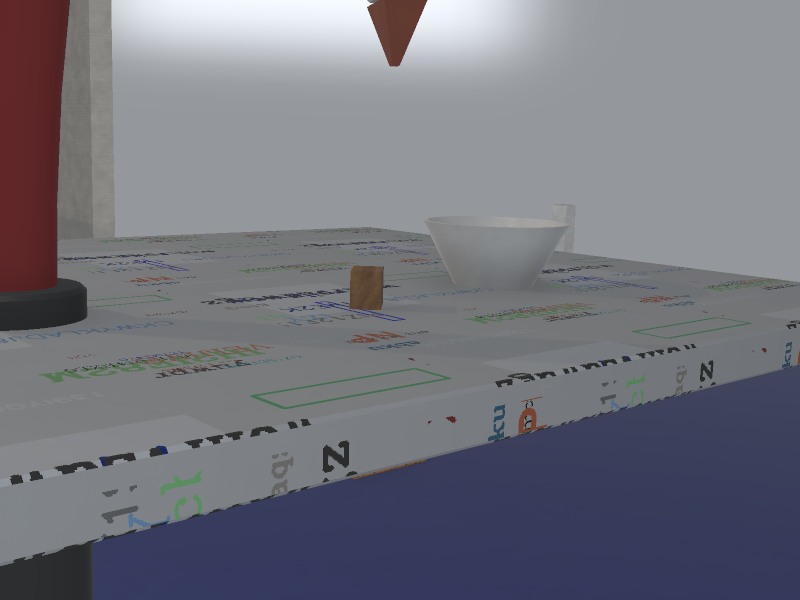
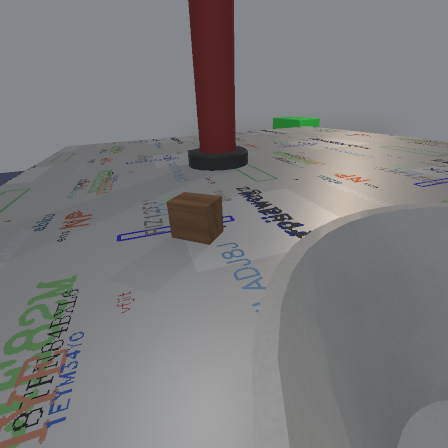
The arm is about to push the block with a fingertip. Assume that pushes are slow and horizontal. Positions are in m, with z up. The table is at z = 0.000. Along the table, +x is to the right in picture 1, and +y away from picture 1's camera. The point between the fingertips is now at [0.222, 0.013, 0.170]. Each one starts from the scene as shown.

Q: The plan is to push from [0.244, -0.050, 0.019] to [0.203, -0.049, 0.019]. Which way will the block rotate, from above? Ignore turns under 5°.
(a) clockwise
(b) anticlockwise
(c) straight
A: b

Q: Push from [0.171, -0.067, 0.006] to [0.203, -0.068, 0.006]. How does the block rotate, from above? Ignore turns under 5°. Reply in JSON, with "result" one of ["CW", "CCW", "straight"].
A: {"result": "CCW"}

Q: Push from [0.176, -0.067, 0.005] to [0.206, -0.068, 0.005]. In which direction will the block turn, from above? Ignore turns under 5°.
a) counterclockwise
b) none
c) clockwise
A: a
